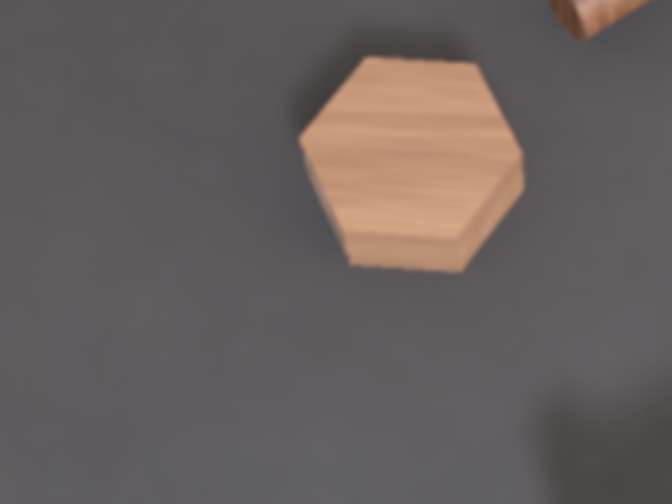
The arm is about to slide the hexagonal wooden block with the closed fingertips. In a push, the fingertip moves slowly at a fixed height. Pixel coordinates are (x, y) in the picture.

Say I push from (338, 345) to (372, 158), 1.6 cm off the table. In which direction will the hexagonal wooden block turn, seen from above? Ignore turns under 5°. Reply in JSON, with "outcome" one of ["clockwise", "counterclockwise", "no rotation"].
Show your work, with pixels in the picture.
In the picture, it goes mostly up.
The center of mass is at (413, 163). Projected to the push's height, it's at (412, 157).
The push's line passes left of the center of mass.
Pushing up, left of the center of mass, turns it clockwise.
Answer: {"outcome": "clockwise"}
